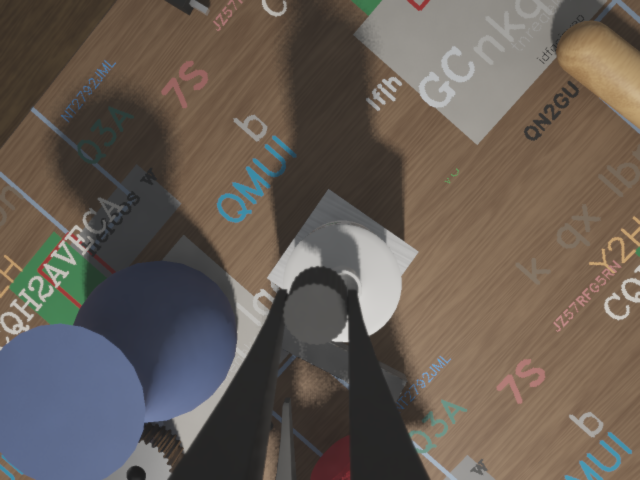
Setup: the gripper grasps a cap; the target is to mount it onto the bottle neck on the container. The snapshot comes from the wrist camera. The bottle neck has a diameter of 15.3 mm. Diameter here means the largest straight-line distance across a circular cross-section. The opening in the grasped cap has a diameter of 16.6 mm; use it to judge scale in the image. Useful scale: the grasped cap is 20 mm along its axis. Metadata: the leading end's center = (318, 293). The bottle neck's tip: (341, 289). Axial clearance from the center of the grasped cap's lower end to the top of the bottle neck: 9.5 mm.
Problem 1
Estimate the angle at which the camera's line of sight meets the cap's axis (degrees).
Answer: 20°

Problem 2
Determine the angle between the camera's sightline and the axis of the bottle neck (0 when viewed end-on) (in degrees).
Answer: 10°

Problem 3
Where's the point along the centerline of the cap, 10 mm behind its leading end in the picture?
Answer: (317, 303)

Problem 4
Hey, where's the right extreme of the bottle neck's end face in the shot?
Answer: (362, 289)

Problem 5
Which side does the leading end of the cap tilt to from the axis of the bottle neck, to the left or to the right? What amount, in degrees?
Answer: 0°

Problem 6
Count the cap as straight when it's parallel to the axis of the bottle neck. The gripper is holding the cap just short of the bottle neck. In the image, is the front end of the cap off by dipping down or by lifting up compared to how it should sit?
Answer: up

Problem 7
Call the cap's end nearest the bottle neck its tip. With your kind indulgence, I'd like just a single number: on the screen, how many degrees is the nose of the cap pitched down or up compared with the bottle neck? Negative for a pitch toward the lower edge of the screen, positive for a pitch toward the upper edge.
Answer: +9°

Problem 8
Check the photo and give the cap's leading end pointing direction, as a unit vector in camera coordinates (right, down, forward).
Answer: [0.05, -0.22, 0.97]

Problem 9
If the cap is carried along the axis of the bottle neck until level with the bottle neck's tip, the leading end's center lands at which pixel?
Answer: (320, 288)
